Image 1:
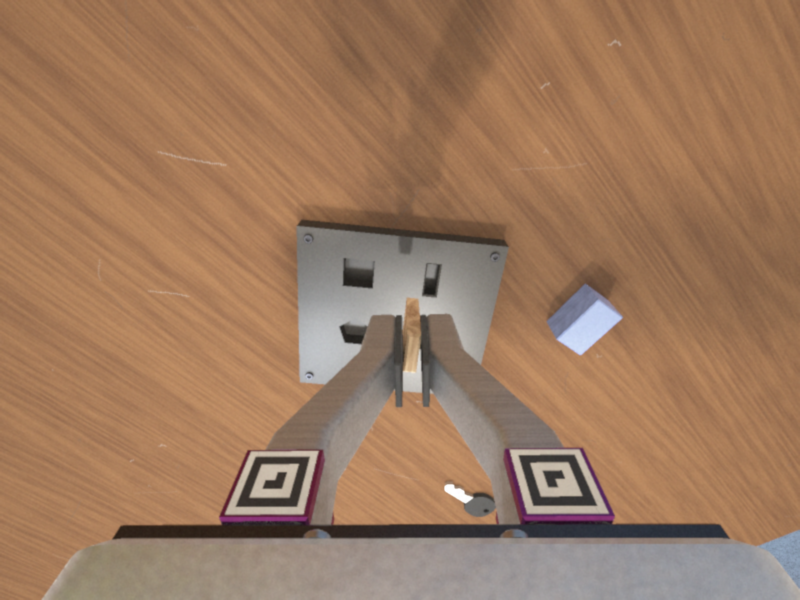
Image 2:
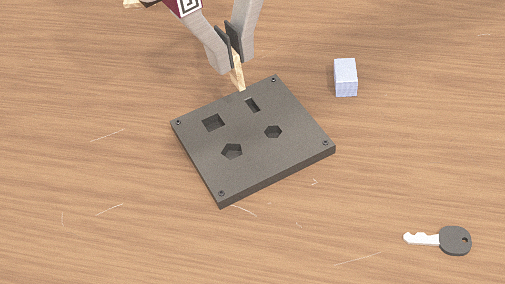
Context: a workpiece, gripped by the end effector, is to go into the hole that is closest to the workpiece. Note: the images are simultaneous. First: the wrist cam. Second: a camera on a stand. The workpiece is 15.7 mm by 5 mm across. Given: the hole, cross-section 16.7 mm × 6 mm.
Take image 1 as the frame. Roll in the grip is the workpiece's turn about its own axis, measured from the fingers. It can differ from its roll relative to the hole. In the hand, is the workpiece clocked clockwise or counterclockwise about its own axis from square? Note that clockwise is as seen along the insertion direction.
clockwise
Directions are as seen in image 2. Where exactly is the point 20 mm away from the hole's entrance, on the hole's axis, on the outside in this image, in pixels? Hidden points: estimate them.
(250, 87)
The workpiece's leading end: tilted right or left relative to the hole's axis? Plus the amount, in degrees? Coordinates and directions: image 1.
1 degree left
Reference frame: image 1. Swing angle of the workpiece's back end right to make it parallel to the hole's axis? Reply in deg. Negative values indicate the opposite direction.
-1
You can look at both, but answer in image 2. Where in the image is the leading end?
(238, 85)
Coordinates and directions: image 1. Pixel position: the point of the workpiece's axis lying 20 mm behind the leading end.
(411, 336)
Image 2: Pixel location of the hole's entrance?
(252, 104)
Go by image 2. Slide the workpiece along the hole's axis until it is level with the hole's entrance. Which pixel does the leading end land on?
(242, 111)
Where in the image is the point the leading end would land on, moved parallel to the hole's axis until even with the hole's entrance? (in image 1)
(409, 283)
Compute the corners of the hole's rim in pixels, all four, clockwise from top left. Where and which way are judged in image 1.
(427, 264), (440, 265), (435, 296), (423, 295)
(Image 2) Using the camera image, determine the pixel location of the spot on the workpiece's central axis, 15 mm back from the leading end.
(235, 70)
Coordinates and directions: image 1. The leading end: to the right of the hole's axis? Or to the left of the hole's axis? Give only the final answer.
left
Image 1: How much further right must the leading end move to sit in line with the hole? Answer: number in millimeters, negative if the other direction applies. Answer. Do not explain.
11
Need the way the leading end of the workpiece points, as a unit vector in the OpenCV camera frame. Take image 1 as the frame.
[0.01, -0.39, 0.92]
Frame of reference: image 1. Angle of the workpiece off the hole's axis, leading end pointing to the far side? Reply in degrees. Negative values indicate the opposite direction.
5
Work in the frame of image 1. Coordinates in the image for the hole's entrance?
(431, 280)
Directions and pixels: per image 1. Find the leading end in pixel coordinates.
(410, 314)
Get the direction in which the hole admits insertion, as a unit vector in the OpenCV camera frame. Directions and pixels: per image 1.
[0.02, -0.47, 0.88]
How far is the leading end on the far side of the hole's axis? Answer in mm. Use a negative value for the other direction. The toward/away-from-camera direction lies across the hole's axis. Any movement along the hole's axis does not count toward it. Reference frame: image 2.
-6
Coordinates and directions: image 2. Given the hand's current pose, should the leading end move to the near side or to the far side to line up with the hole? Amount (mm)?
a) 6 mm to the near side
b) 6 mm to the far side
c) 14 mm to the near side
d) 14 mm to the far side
b
